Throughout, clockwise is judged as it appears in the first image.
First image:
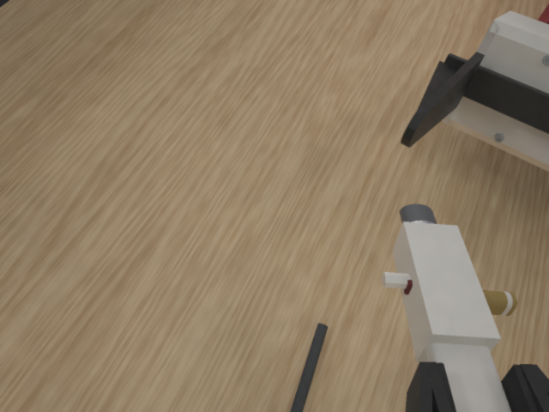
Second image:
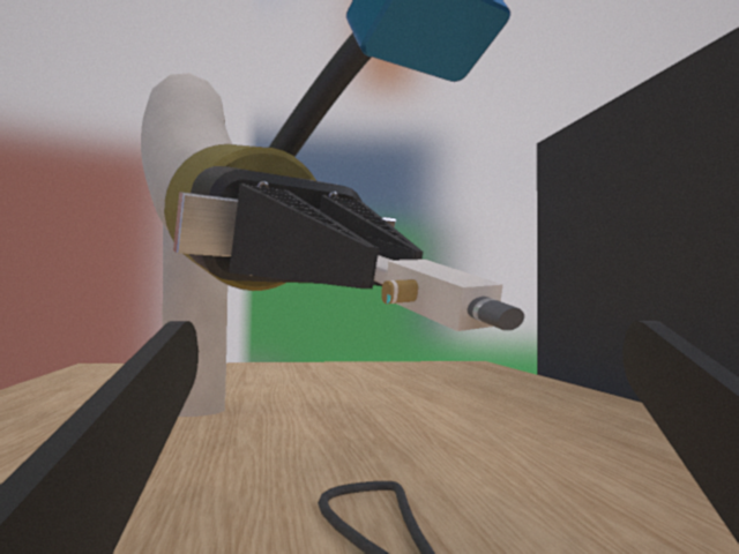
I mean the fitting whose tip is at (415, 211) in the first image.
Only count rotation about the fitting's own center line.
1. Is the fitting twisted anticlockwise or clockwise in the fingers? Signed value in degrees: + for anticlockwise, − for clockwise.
-5
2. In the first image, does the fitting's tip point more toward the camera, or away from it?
Away
